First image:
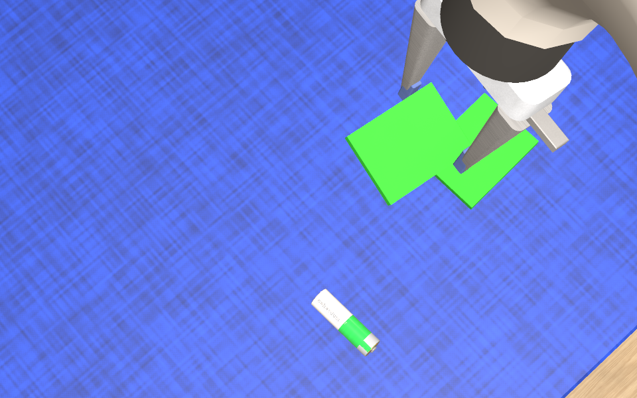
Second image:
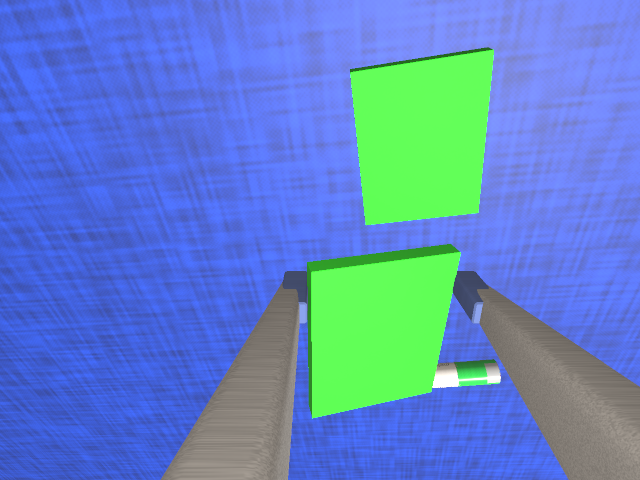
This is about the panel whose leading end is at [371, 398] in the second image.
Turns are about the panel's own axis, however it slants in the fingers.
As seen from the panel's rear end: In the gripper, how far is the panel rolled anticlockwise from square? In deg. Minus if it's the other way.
14
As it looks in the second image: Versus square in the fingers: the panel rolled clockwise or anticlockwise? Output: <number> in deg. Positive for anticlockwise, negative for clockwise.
14
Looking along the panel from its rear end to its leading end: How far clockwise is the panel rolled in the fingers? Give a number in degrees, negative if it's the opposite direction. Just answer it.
-14
